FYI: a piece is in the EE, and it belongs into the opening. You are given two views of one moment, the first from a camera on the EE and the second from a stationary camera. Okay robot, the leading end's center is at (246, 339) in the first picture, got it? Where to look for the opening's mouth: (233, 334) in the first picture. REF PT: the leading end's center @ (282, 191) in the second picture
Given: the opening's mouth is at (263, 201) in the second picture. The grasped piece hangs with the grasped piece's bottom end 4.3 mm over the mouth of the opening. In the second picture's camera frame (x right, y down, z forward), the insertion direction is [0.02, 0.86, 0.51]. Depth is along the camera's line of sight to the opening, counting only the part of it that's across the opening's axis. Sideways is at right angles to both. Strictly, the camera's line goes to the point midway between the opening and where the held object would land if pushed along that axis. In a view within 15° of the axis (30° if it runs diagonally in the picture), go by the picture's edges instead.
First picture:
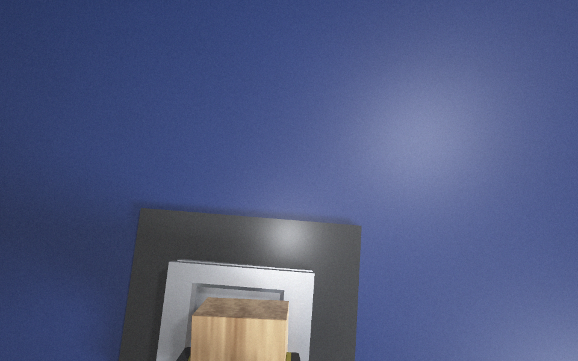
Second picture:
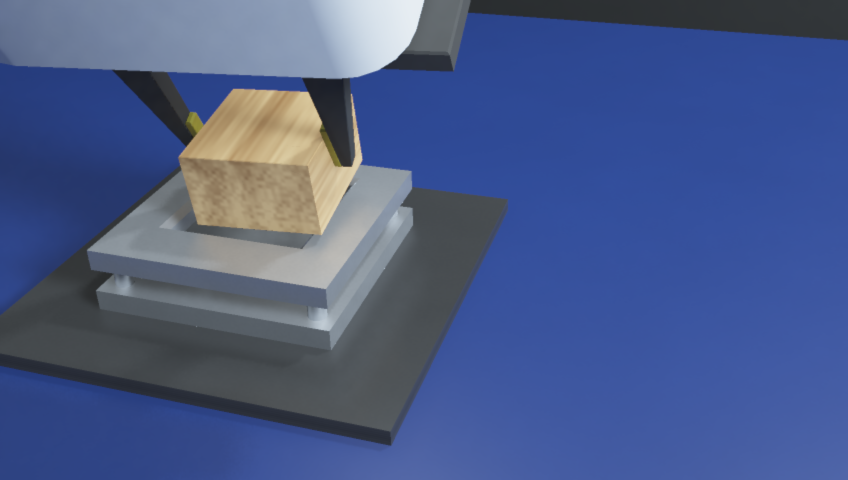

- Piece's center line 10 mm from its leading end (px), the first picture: (242, 350)
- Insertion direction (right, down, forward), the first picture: [-0.01, 0.15, 0.99]
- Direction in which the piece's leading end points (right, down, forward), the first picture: [0.04, 0.01, 1.00]
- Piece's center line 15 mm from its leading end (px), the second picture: (272, 145)
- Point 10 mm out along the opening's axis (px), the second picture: (259, 169)
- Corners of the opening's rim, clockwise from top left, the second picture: (168, 225), (233, 165), (351, 180), (298, 244)
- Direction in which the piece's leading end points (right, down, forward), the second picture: [0.09, 0.79, 0.61]
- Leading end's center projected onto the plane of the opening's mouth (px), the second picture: (284, 205)
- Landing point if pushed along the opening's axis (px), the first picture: (248, 336)

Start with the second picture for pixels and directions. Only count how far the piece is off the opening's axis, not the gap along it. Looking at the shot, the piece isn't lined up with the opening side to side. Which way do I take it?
Left

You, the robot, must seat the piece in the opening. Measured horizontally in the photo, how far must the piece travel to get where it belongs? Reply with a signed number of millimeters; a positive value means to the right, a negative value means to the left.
-5.6 mm

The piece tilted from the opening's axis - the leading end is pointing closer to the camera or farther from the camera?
Farther

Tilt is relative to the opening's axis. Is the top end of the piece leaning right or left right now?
Left

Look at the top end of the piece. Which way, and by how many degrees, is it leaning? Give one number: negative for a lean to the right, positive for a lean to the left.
+6°

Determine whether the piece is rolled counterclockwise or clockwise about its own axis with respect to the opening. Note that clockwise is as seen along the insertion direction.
Counterclockwise

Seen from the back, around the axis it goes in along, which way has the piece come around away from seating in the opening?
Counterclockwise
